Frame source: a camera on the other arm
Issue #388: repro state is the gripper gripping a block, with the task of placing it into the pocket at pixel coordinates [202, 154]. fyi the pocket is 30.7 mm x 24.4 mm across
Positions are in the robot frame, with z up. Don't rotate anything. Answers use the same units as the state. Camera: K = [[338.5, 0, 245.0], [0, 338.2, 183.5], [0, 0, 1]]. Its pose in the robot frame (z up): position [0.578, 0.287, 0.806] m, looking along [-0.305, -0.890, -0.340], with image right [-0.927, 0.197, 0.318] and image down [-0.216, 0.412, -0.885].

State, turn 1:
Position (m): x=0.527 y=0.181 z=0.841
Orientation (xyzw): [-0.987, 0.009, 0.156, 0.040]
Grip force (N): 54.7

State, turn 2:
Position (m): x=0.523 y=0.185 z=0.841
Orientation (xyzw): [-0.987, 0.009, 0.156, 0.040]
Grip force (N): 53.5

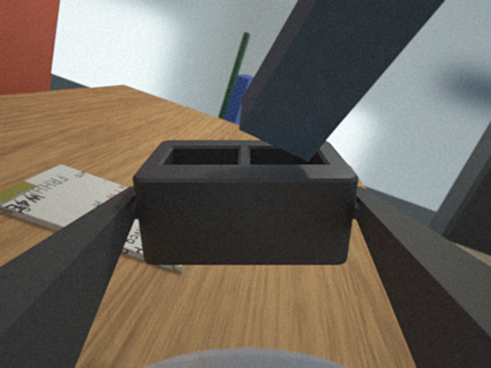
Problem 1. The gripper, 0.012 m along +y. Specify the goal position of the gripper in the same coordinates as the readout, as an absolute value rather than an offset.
x=0.523 y=0.197 z=0.841
